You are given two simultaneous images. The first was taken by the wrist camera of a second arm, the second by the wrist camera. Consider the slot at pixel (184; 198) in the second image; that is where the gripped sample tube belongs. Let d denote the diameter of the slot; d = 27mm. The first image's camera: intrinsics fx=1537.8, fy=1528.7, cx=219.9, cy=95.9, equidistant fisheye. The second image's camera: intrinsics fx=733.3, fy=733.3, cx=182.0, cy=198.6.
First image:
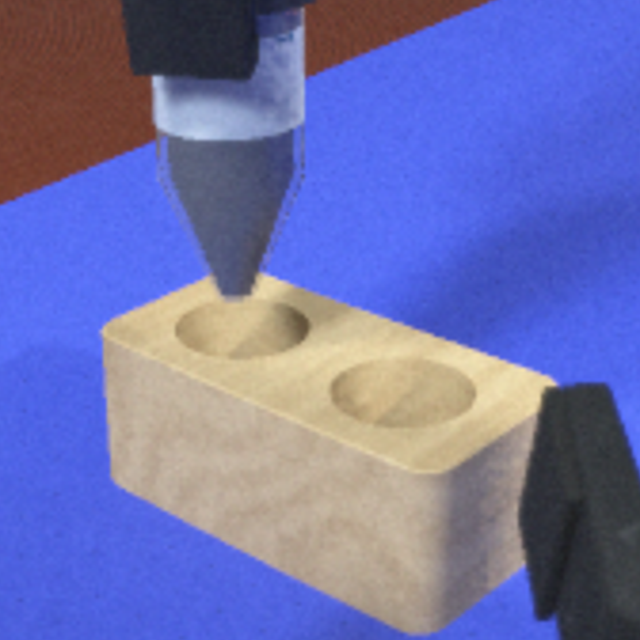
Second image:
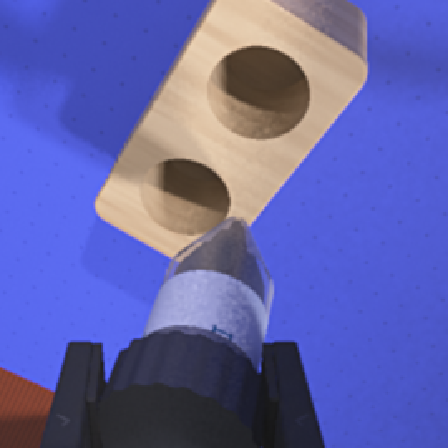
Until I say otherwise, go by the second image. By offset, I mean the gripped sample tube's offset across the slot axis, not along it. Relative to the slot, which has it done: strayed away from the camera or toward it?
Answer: toward
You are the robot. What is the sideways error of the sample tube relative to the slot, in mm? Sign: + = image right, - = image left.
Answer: +16.0 mm
